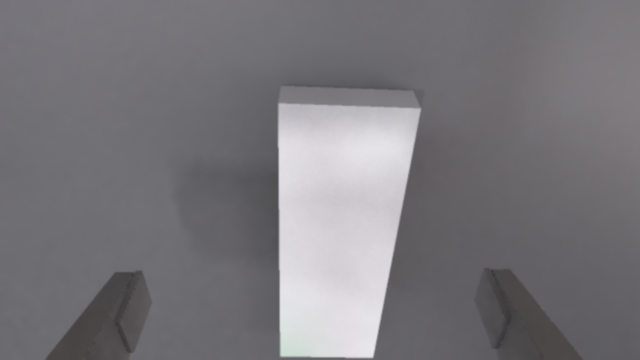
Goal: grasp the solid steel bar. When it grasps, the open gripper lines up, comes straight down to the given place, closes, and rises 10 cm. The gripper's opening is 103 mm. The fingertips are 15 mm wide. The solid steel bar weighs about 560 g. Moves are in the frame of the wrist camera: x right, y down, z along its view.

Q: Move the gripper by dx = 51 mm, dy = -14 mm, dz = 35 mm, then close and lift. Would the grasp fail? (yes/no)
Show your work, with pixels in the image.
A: Open fingertips: (314, 229) and (577, 228)
Their height above the table: 5 mm
Way in: a finger hits the solid steel bar at (310, 256).
Answer: yes

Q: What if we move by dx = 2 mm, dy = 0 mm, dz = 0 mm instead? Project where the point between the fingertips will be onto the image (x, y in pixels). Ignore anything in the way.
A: (319, 284)

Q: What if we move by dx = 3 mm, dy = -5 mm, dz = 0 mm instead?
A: (323, 268)

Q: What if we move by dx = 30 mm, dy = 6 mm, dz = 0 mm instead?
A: (409, 304)
